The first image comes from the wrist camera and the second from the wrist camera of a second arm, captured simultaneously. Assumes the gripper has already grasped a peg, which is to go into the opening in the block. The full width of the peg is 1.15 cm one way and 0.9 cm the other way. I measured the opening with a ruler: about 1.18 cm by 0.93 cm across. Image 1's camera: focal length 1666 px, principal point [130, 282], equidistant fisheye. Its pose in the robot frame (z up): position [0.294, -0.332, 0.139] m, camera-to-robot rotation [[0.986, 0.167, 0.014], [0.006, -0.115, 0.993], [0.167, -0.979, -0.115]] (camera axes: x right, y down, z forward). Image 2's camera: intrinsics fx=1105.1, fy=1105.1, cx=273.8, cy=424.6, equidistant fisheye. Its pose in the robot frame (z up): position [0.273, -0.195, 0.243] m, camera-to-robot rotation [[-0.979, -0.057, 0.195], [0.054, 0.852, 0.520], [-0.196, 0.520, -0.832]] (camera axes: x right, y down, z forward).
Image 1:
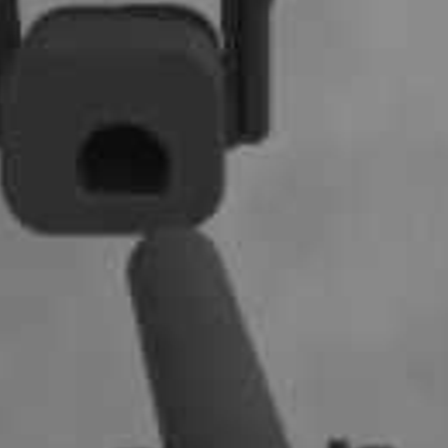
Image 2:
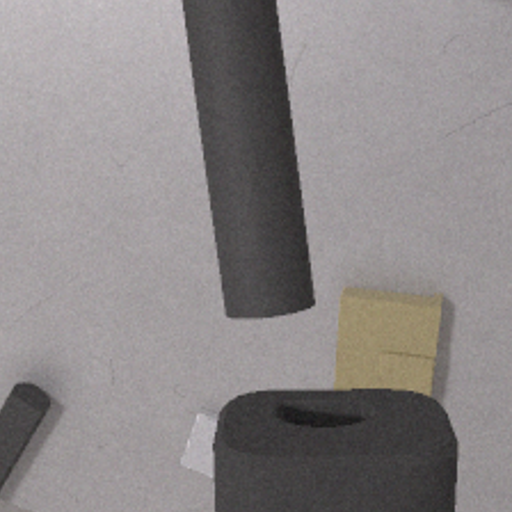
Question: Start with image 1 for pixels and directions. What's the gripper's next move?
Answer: Tilt the peg's rear end 7 degrees left and 3 degrees to the near side, pivoting on its tip. Twist it 20 degrees clockwise, as seen from its rear end. Shift the peg 0.0076 m left and 0.0091 m to the near side. Then push it straight in.
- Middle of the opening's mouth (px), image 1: [122, 170]
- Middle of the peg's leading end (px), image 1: [174, 271]
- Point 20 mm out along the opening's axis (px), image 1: [114, 213]
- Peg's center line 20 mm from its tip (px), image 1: [193, 337]
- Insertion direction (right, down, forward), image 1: [0.04, -0.31, 0.95]
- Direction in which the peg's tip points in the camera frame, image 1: [-0.08, -0.36, 0.93]
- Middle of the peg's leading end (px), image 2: [270, 308]
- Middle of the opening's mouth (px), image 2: [323, 409]
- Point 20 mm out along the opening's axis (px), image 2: [322, 246]
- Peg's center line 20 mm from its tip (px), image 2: [249, 152]
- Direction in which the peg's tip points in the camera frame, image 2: [0.13, 0.95, 0.28]
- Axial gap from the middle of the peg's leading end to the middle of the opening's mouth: 0.0101 m
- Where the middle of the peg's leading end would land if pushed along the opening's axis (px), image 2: [271, 384]
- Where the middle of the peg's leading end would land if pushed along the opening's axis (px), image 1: [175, 246]

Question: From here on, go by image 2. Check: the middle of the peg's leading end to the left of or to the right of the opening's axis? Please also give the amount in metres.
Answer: 0.0064 m left

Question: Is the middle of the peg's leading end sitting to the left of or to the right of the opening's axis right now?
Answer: Left
